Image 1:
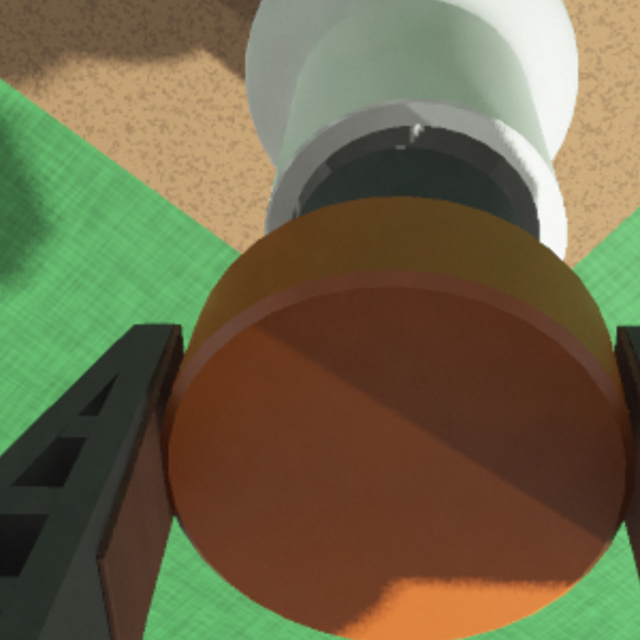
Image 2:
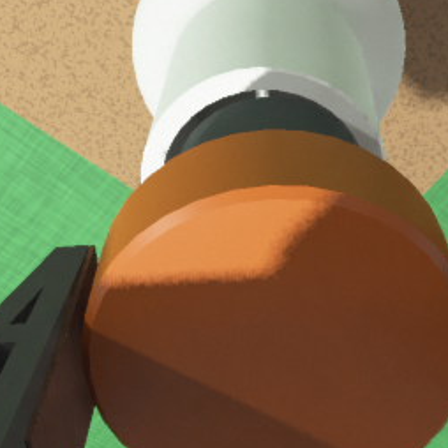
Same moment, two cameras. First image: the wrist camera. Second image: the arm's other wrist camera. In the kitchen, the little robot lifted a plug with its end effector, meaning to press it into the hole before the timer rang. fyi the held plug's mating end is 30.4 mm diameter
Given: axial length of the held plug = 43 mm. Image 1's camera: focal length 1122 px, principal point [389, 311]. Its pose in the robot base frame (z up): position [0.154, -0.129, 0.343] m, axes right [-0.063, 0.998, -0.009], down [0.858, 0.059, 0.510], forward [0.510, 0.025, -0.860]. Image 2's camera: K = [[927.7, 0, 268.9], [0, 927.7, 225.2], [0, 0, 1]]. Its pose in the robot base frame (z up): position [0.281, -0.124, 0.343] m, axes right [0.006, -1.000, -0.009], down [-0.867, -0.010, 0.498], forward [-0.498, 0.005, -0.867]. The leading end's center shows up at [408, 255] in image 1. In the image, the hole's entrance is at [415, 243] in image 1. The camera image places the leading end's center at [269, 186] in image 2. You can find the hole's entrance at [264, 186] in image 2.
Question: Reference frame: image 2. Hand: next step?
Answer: Shift the plug 0.7 mm to the left and 0.8 mm further from the camera. Then guide it straight in.
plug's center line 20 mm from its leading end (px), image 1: [403, 344]
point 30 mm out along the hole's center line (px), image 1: [418, 382]
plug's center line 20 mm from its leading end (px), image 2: [273, 256]
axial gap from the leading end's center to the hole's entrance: 1.6 mm
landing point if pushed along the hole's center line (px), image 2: [269, 181]
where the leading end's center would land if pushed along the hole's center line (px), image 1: [408, 249]
